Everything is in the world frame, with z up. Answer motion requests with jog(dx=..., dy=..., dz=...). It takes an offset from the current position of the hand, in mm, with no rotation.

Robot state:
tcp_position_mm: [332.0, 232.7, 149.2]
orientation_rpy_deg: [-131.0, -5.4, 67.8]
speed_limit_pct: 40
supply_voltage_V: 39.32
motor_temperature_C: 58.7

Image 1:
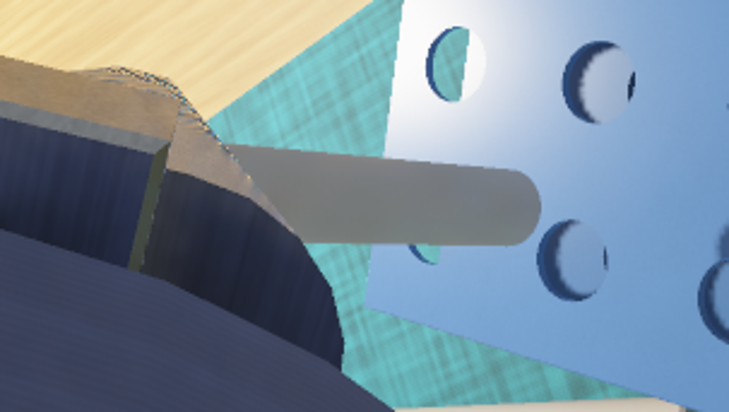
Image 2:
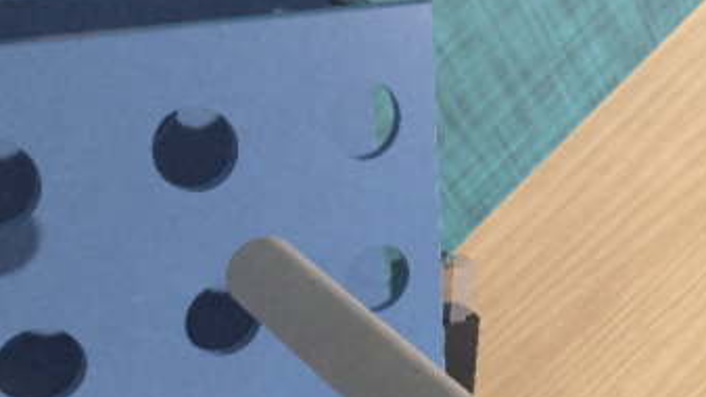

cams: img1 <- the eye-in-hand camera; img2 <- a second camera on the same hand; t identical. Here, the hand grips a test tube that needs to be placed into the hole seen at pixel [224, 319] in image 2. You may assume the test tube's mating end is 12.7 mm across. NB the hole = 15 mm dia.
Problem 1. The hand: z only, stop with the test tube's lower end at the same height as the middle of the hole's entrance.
jog(dx=0.0, dy=0.0, dz=-26.2)
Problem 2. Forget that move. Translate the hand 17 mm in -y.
jog(dx=0.0, dy=-17.0, dz=0.0)
